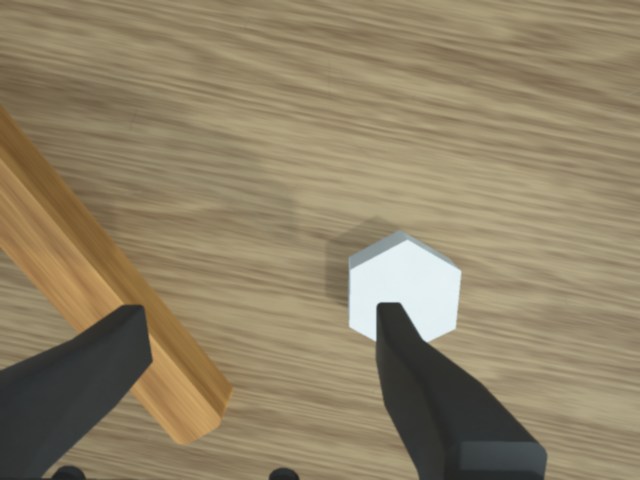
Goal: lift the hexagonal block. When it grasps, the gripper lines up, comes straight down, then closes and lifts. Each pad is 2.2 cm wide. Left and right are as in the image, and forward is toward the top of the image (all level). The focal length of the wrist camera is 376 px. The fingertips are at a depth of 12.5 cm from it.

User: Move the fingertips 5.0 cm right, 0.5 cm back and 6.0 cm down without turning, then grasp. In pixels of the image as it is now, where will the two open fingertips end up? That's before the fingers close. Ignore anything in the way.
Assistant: (308, 285) and (465, 283)

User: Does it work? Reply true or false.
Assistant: true

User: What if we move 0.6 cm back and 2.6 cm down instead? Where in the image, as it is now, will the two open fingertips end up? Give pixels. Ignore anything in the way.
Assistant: (180, 315) and (368, 314)

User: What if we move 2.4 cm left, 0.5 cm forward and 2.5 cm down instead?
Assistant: (119, 290) and (308, 287)

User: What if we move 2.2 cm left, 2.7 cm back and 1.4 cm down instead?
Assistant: (119, 376) and (312, 376)

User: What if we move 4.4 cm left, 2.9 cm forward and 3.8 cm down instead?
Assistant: (81, 224) and (261, 220)

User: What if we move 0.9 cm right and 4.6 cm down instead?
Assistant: (217, 284) and (386, 282)

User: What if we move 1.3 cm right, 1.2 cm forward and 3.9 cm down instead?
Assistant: (219, 265) and (399, 263)

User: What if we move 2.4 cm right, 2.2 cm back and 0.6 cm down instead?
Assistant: (228, 384) and (440, 384)
